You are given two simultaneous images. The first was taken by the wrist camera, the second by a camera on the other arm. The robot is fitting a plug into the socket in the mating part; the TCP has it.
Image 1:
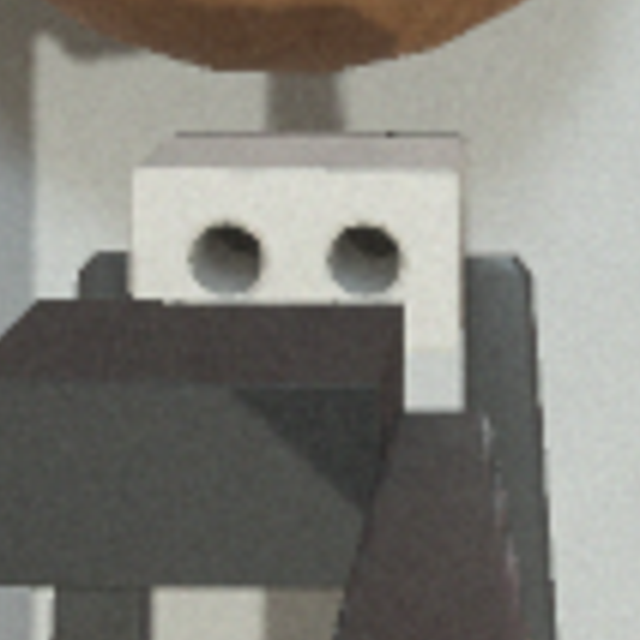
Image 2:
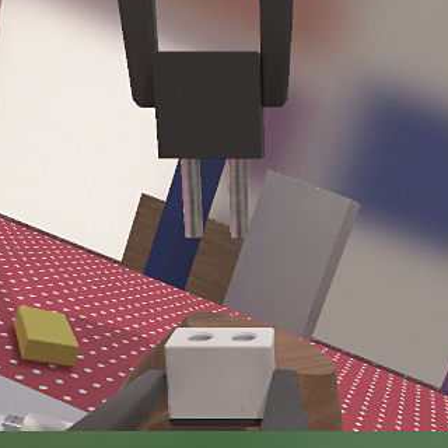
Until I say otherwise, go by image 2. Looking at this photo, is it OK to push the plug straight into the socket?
Yes. It's lined up and straight, so guide it straight in.

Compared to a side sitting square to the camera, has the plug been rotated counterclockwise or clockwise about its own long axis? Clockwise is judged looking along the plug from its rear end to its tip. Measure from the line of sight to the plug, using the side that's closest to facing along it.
Clockwise
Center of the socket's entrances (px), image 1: (294, 262)
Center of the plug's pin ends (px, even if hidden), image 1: (256, 330)
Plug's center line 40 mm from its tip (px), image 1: (180, 468)
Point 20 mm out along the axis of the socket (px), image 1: (268, 309)
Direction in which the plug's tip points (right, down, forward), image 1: [-0.02, -0.18, 0.98]
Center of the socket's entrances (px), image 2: (221, 336)
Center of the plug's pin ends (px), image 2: (217, 236)
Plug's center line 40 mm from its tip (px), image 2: (210, 73)
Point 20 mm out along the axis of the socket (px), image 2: (218, 265)
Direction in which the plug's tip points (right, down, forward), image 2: [0.00, 0.96, 0.29]
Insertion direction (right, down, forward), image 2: [0.00, 0.96, 0.29]
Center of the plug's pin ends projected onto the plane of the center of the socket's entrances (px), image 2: (221, 336)
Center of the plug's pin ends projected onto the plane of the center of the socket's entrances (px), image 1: (294, 262)
